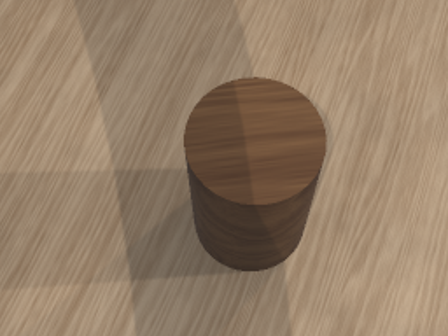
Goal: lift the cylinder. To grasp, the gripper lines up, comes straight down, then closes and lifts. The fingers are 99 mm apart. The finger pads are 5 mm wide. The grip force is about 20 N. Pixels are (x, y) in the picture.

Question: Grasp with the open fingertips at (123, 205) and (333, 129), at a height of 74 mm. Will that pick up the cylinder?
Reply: Yes
